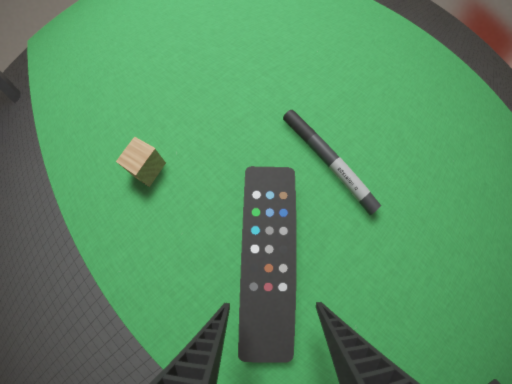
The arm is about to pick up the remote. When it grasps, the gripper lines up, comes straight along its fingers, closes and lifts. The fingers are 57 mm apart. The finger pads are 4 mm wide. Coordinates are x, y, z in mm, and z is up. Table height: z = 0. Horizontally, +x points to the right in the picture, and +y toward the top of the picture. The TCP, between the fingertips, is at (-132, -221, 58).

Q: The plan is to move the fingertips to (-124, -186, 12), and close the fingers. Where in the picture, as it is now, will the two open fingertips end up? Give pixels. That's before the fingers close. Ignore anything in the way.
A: (246, 258) and (311, 258)

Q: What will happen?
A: A finger hits the remote on the way in.
